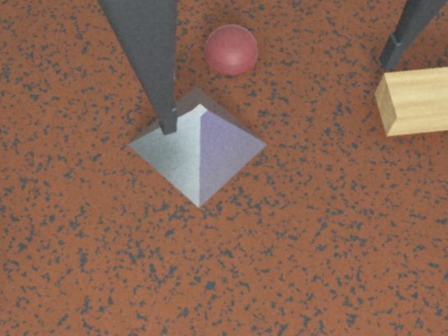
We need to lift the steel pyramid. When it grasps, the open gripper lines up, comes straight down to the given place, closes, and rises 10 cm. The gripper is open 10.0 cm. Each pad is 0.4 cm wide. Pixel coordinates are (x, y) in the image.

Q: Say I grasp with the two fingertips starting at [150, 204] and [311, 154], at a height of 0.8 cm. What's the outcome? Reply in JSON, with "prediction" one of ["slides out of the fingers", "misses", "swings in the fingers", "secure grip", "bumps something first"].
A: {"prediction": "slides out of the fingers"}
